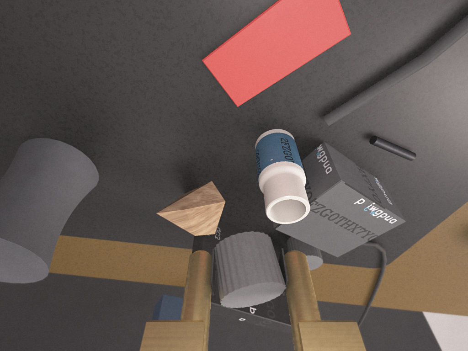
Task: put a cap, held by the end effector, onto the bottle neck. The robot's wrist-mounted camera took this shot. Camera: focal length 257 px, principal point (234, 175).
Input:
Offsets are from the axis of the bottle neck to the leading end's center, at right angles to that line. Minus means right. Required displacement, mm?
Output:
-24.0 mm
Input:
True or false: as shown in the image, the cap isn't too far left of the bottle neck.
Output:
False
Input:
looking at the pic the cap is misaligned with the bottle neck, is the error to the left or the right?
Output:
to the left
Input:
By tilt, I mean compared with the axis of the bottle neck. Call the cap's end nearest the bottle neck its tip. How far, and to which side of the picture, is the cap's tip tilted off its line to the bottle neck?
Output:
10° to the left
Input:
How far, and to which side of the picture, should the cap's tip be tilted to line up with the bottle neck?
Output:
10° to the right
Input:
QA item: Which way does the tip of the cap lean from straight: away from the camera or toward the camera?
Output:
The tip leans 6° toward the camera.
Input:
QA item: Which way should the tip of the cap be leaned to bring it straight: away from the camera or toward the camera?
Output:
The tip should be leaned 6° away from the camera.
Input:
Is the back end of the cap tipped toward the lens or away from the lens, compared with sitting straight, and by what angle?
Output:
Away from the lens, 6°
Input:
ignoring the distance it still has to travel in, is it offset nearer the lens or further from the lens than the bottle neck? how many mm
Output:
further from the lens, 5.1 mm
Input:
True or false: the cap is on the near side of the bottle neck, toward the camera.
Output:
False
